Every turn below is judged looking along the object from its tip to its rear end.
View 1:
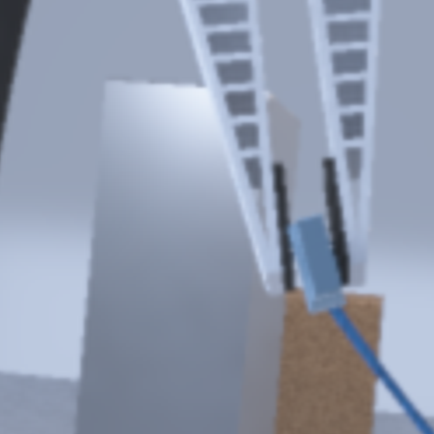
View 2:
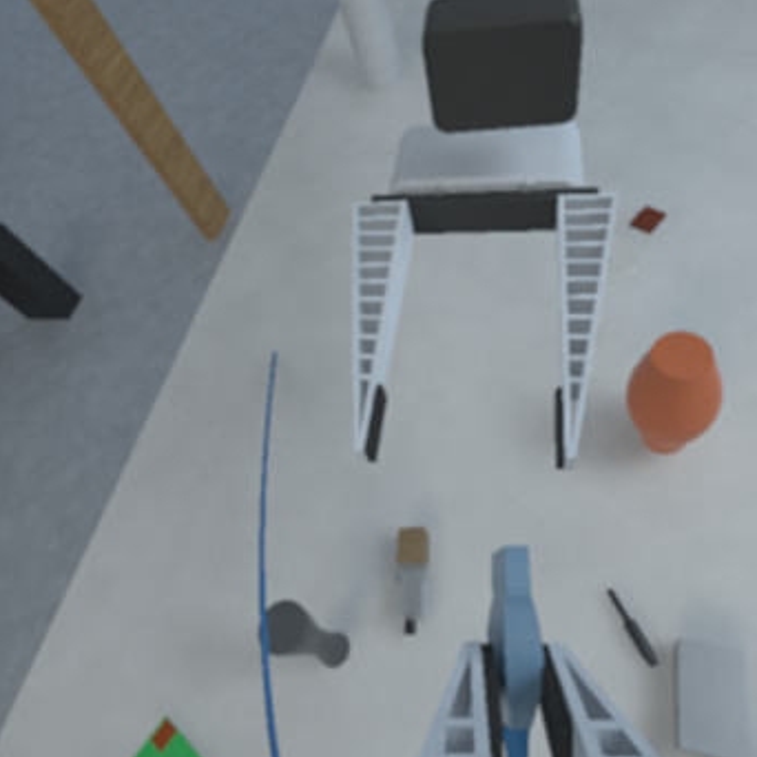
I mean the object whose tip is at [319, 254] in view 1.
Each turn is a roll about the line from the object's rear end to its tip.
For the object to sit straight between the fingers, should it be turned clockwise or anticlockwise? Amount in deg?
9° clockwise

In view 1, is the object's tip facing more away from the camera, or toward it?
toward
